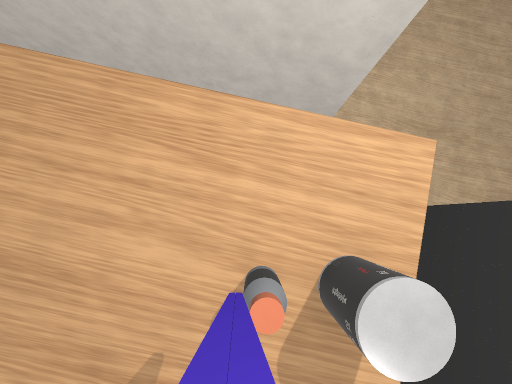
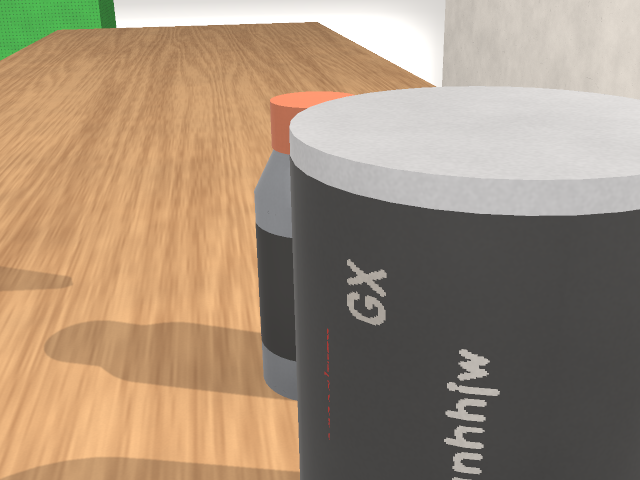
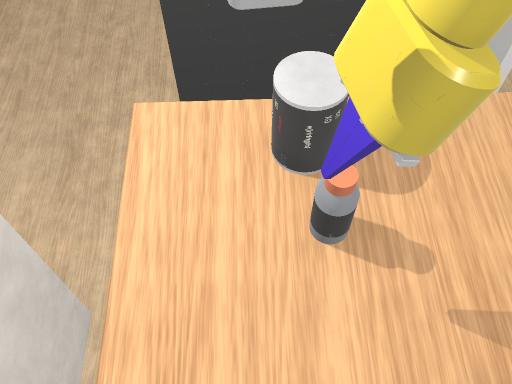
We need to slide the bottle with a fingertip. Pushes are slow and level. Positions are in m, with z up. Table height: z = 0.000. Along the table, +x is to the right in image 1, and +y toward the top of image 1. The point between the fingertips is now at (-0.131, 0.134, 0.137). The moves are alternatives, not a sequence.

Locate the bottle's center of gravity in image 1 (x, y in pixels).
(263, 294)

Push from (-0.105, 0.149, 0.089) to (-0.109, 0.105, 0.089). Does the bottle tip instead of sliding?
Yes.

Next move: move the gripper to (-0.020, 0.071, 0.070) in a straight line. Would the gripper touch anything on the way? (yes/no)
yes

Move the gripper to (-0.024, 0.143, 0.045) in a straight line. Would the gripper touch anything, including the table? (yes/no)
yes
